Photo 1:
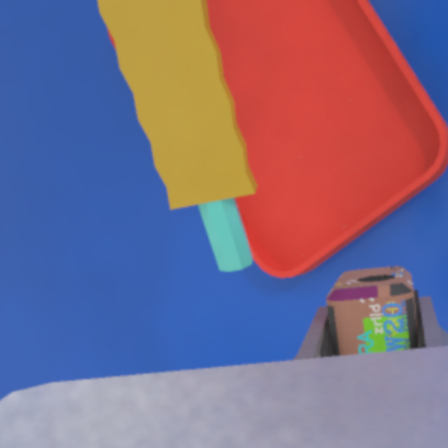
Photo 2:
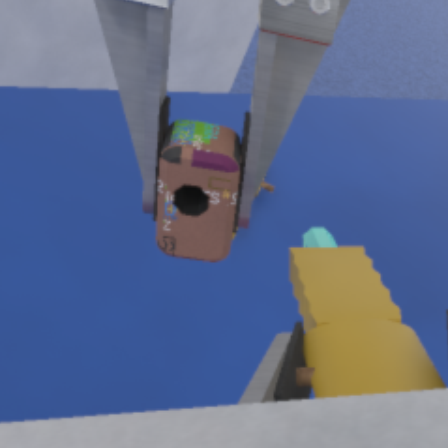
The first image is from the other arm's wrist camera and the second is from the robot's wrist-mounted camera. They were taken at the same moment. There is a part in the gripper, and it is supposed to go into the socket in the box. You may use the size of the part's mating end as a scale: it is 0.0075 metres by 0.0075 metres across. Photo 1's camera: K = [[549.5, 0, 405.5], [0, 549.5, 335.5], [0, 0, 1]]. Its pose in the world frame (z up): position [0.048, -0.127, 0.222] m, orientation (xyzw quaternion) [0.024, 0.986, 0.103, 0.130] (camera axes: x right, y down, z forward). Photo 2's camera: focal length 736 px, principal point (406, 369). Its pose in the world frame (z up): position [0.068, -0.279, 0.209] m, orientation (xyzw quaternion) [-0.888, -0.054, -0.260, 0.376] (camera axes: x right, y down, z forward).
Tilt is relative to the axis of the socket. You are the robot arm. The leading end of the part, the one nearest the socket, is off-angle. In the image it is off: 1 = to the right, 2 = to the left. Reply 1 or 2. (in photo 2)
2

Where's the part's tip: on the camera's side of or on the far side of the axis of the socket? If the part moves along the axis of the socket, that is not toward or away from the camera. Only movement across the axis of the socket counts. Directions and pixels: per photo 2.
far side

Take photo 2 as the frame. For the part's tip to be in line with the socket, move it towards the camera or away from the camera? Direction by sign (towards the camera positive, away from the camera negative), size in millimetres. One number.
6

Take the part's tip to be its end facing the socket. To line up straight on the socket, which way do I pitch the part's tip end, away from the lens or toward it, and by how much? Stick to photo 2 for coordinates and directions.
Toward the lens, 13°
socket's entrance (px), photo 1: (376, 278)
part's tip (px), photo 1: (236, 265)
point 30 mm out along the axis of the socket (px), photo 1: (361, 140)
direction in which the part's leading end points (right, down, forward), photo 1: [0.15, 0.87, 0.48]
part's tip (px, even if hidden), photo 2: (317, 241)
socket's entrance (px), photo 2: (191, 200)
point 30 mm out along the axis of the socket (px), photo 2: (180, 268)
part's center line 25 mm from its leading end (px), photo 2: (332, 277)
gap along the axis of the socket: 6 mm
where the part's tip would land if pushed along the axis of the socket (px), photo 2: (316, 229)
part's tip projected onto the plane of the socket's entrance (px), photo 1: (241, 289)

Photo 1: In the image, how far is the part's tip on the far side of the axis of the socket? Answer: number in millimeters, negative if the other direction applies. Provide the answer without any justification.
8

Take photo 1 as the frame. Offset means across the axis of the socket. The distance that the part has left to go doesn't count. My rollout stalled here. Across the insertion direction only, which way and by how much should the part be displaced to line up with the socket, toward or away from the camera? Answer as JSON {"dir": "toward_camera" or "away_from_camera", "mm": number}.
{"dir": "toward_camera", "mm": 8}

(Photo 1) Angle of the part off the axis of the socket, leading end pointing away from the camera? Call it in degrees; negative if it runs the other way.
12

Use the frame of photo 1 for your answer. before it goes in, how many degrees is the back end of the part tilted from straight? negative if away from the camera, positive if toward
+12°

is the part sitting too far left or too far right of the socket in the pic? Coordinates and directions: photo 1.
too far left
